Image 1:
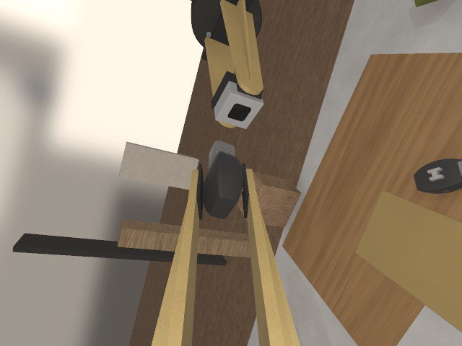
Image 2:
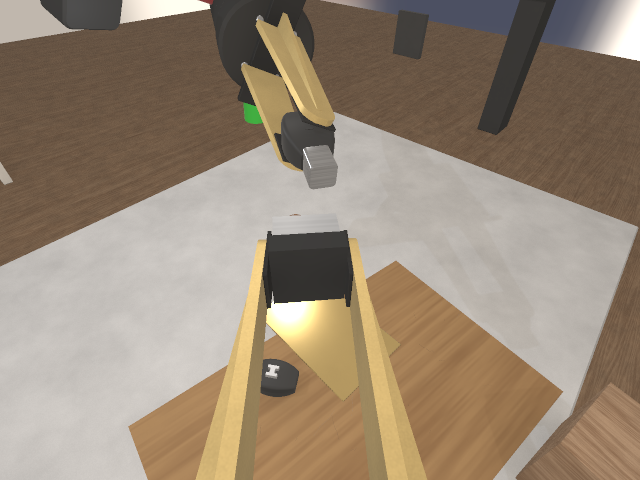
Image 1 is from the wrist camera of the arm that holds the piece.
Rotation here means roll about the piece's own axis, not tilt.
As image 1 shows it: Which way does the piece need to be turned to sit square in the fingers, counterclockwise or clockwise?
counterclockwise

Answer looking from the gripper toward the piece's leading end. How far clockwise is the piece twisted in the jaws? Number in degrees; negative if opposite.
24

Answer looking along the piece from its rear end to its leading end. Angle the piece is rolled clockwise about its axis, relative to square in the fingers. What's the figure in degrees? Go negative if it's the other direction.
24

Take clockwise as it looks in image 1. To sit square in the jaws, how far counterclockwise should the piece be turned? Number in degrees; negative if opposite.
24
